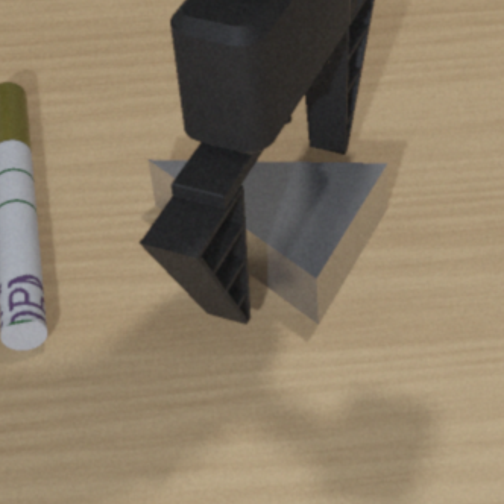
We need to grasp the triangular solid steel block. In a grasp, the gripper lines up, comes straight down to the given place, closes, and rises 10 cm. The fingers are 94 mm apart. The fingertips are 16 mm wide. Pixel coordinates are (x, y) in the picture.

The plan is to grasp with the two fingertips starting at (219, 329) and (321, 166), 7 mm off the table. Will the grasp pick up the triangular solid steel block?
Yes
